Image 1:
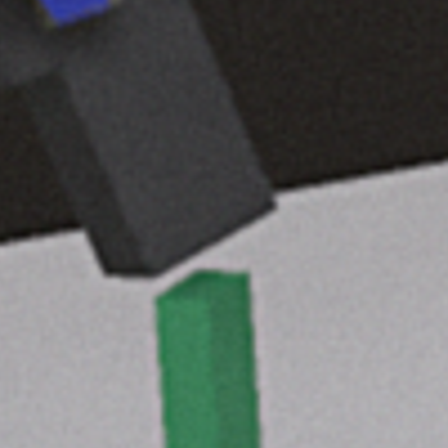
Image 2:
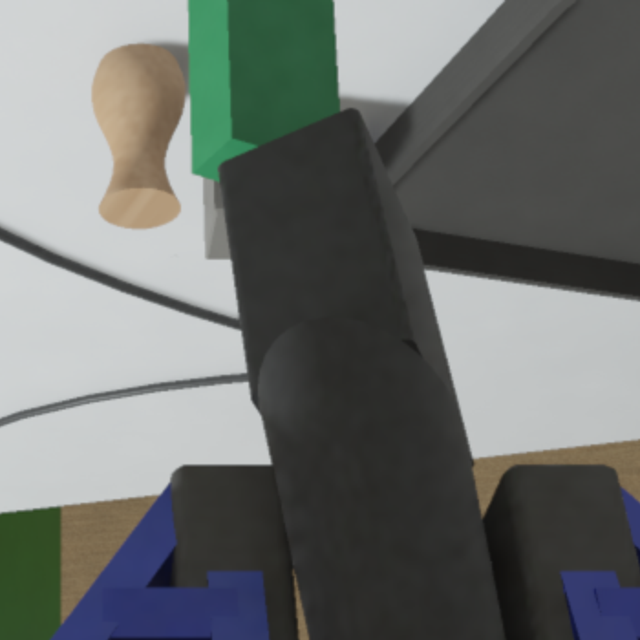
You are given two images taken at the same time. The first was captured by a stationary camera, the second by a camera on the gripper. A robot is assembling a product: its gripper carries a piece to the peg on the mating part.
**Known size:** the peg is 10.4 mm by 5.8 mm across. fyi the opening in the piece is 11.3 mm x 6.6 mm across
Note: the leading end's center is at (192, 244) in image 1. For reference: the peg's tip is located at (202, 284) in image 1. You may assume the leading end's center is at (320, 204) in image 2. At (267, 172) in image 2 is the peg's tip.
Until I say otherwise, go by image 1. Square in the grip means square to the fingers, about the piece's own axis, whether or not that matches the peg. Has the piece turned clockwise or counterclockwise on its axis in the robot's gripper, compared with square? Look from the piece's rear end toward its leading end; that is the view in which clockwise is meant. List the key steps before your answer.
Across its leading end, its midline runs from (127, 280) to (256, 207)
Square in the fingers, that would run from (117, 275) to (266, 212)
So it's rolled about 27° counterclockwise
Answer: Counterclockwise
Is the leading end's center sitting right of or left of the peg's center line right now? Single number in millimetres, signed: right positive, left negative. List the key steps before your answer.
Leading end at (192, 244), peg at (202, 284)
Gap along the axis ≈ 3.1 mm
Pushed straight on, it lands at (194, 274)
Its miss has a component of 7.3 px left
Scale that way ≈ 10.27 px/mm
Offset = 7.3 / 10.27 = 0.7 mm
Answer: -0.7
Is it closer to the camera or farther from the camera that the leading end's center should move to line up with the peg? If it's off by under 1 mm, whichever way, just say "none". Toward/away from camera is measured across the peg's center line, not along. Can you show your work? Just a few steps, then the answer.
Image 1: leading end at (192, 244), peg at (202, 284)
Image 2: leading end at (320, 204), peg at (267, 172)
Let g be the gap along the axis, d the offset away from image 1's camera, and s the offset to the right in image 1
s ≈ -0.7 mm
In image 1 it looks 4.0 mm out along the axis: 0.96 g + 0.27 d = 4.0
In image 2 it looks 4.0 mm across the axis (right is positive): 0.98 d - 0.18 s = 4.0
Solving: g = 3.1 mm, d = 4.0 mm
Answer: Closer
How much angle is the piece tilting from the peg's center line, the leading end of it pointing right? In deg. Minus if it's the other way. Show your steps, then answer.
Leading end at (192, 244)
20 mm back along its center line: (111, 59)
If it were straight, that would be at (178, 45)
The difference has a component of 67.9 px left
At about 10.33 px/mm, that's 67.9 / 10.33 = 6.6 mm
Its rear end leans asin(6.6 / 20) = 19° that way, so its leading end points right
Answer: 19
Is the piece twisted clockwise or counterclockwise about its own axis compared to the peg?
Clockwise
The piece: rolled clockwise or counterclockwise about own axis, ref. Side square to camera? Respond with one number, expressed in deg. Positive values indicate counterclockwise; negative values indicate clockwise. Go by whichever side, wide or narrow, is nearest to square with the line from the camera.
25
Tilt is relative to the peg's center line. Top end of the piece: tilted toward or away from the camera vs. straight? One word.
away
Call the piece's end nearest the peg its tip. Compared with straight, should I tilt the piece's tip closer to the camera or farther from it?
Farther from the camera.
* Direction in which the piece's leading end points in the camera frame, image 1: [0.38, 0.89, 0.24]
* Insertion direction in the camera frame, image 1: [0.05, 0.96, 0.27]
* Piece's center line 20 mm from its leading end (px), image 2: (360, 400)
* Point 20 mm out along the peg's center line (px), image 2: (276, 410)
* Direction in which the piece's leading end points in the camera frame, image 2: [-0.04, -0.82, 0.58]
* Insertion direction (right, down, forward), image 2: [0.00, -0.96, 0.28]
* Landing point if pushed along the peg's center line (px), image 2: (318, 169)
